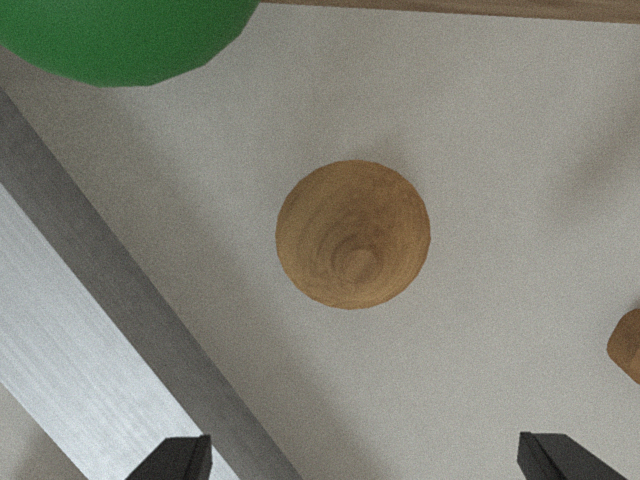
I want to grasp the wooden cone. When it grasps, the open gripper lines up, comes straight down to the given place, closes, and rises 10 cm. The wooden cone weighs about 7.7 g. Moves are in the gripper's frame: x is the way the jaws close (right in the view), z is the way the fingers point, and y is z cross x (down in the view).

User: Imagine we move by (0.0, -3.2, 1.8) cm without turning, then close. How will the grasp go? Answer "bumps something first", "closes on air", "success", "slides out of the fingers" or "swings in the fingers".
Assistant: closes on air
